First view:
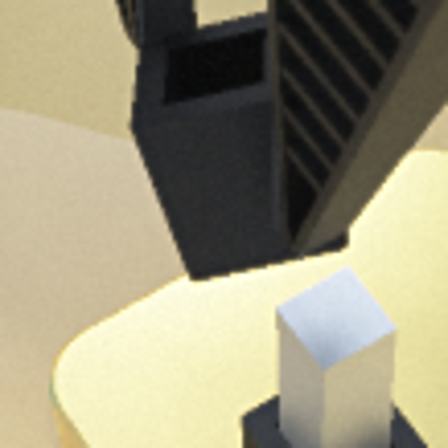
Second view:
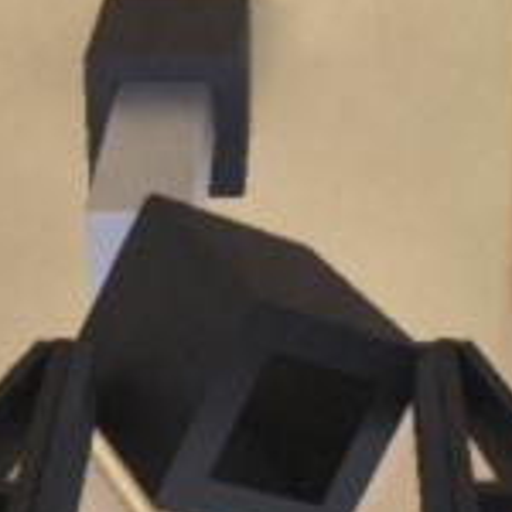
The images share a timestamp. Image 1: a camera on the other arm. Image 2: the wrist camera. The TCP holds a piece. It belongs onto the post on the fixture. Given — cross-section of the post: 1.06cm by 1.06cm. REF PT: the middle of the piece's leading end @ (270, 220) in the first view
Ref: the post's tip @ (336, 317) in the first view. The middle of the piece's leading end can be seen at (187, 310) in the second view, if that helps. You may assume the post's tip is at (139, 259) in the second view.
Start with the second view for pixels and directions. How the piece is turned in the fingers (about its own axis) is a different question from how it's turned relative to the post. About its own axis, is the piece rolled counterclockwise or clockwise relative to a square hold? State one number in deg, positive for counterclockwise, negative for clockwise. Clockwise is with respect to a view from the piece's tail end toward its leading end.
-30.0
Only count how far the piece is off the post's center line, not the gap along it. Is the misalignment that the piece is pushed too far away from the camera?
No
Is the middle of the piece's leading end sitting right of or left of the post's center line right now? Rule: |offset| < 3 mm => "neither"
right
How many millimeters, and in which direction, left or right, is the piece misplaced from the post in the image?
5 mm, right
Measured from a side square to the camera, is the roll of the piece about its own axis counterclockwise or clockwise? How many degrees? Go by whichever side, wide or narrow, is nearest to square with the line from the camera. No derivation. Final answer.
counterclockwise, 25.2°
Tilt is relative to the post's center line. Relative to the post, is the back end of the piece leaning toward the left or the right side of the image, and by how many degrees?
Toward the right side, 26.5 degrees
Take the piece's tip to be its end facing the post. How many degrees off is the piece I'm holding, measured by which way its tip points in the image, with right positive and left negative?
-26.5°
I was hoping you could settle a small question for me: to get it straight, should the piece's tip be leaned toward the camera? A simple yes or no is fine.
Yes
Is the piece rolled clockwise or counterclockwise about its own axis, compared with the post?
clockwise
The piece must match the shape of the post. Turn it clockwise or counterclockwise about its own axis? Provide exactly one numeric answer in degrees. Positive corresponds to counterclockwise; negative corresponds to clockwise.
30.2
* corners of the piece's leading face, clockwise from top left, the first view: (196, 191), (347, 157), (350, 251), (189, 286)
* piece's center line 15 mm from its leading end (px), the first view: (233, 116)
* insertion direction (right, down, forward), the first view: [-0.01, 0.51, 0.86]
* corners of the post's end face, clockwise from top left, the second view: (83, 211), (190, 211), (193, 305), (88, 305)
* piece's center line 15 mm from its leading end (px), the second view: (259, 388)
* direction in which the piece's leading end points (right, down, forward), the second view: [-0.46, -0.31, 0.83]
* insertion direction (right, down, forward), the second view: [0.00, -0.36, 0.93]
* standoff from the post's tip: 19 mm
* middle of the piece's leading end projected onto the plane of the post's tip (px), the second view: (200, 215)
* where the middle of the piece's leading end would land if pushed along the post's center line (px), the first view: (273, 299)
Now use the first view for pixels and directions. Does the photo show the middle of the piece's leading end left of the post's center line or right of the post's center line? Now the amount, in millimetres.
left, 8 mm
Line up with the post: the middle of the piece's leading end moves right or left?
right
